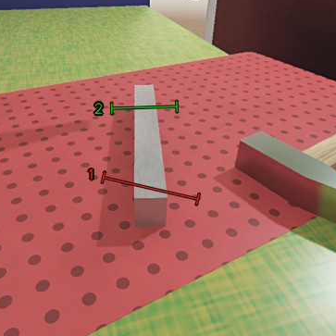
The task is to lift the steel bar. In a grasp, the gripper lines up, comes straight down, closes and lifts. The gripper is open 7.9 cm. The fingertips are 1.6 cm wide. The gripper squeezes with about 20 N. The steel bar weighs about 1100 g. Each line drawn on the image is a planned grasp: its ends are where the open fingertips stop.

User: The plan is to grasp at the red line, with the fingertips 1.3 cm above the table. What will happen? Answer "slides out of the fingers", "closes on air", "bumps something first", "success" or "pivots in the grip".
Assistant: pivots in the grip
